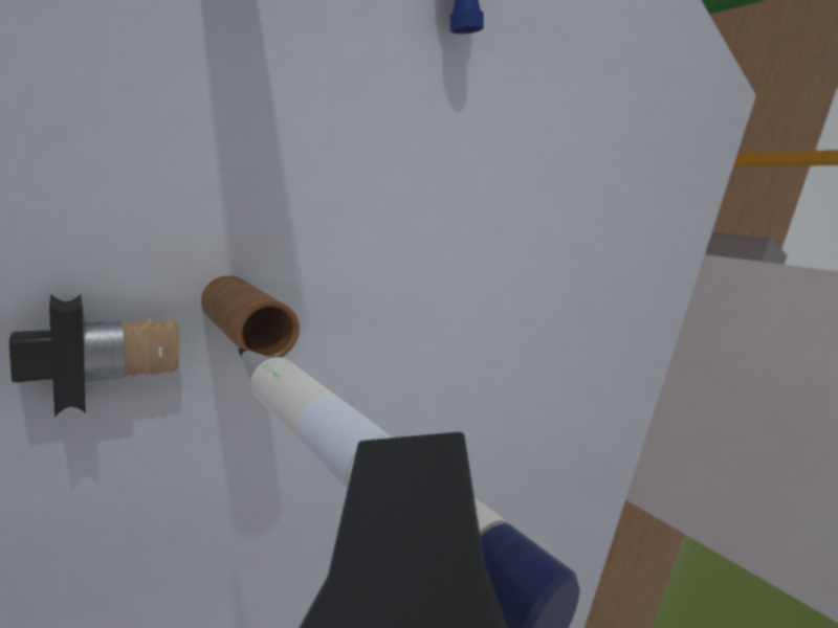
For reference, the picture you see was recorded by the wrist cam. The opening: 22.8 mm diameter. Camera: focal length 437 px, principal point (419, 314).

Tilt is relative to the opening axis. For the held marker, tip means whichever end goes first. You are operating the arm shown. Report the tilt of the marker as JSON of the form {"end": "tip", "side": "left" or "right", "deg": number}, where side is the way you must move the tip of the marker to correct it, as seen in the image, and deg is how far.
{"end": "tip", "side": "right", "deg": 2}
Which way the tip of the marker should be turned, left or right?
It should be turned to the right.
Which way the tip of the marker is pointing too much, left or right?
It points too much to the left.
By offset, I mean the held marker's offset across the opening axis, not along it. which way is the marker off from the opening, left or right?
left
